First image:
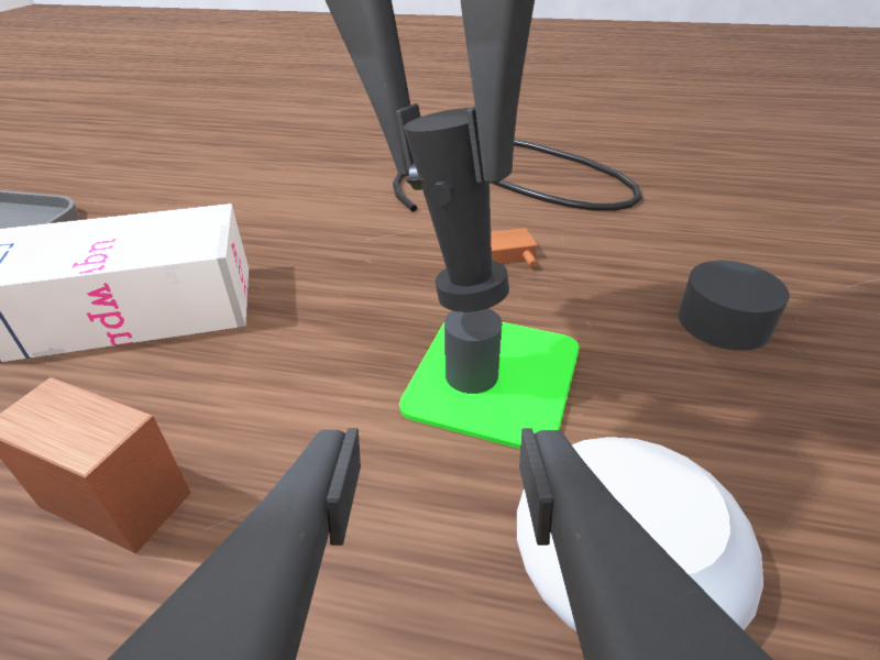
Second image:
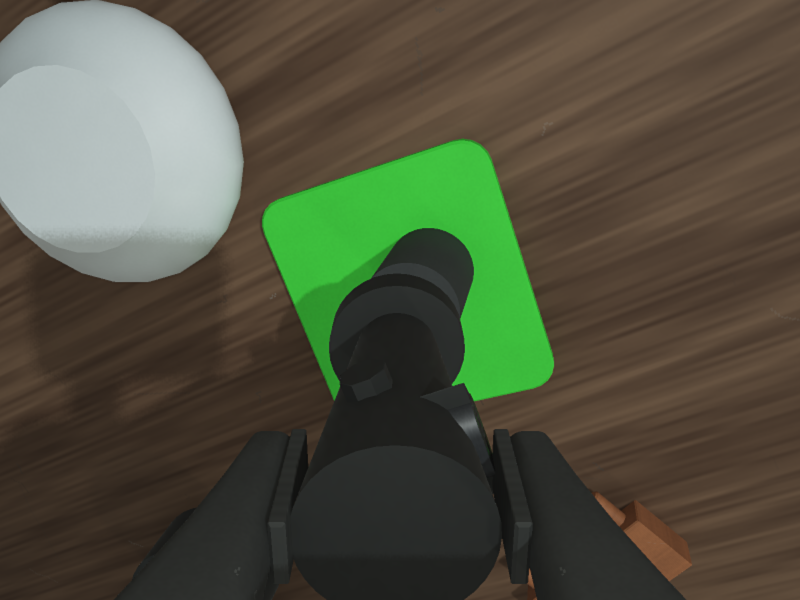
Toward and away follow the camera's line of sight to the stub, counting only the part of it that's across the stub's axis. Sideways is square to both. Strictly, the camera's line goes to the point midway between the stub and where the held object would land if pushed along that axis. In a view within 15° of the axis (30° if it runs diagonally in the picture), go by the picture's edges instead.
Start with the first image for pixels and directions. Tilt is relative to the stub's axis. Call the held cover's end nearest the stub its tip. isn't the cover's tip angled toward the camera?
yes

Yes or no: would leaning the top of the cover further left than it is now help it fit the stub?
no

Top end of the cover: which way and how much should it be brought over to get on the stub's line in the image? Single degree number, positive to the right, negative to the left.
10°
